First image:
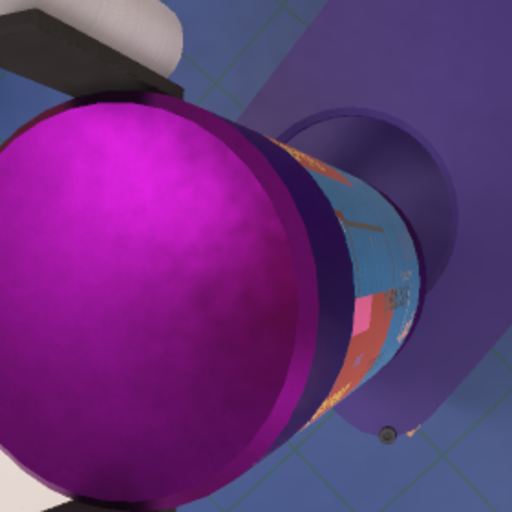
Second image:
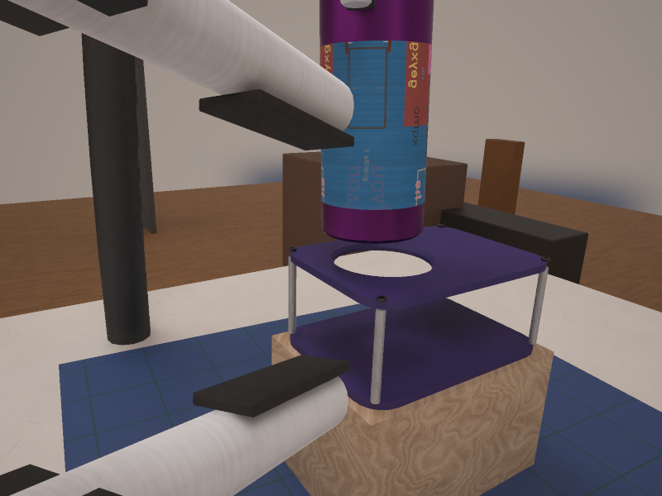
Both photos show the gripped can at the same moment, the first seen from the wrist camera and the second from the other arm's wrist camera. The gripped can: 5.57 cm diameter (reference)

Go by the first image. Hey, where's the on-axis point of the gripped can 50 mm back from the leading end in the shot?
(264, 286)
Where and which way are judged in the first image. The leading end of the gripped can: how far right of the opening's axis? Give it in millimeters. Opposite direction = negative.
-3.6
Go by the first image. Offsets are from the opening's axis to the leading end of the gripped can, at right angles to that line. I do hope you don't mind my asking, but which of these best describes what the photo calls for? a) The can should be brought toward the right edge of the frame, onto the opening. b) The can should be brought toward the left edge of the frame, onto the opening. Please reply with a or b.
a
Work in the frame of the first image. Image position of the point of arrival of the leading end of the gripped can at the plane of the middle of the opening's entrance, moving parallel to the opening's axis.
(336, 277)
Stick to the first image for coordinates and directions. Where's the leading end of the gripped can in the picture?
(322, 279)
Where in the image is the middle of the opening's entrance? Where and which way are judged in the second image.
(382, 258)
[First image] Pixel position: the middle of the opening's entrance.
(349, 215)
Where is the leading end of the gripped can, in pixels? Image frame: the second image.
(372, 231)
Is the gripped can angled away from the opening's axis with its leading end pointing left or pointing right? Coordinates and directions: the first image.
Right
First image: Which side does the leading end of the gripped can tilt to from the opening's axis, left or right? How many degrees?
Right, 2°
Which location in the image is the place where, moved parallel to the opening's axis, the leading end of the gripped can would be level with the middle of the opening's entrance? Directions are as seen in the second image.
(370, 266)
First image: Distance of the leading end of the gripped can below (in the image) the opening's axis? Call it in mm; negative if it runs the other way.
17.5
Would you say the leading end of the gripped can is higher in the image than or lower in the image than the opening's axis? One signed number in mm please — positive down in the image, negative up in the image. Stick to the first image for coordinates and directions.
17.5
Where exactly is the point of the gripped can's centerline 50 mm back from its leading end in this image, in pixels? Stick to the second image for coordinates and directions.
(373, 138)
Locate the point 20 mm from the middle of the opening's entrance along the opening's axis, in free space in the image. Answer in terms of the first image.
(336, 212)
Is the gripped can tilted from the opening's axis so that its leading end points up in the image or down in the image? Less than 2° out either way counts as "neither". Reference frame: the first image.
neither
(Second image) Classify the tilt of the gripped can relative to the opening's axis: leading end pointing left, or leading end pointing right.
Right
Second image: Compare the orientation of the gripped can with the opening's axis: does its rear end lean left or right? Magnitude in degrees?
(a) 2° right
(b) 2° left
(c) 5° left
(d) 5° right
b
